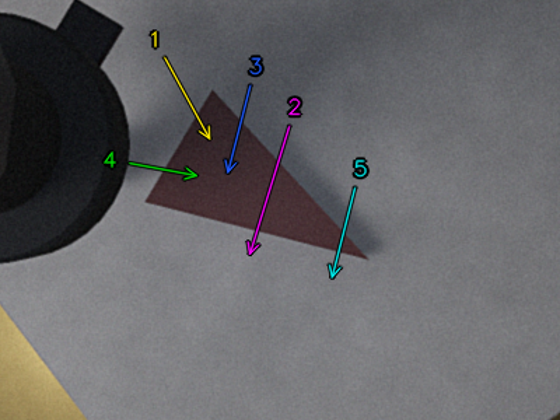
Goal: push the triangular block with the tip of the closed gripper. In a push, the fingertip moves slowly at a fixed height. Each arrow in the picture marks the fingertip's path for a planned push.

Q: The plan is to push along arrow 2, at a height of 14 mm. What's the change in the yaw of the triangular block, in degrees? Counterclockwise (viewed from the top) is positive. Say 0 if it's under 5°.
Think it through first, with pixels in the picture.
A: The push goes from (289, 126) to (250, 253).
In the picture, it goes mostly down.
The center of mass is at (242, 184).
The push's line passes right of the center of mass.
Pushing down, right of the center of mass, turns it clockwise.
Answer: -36
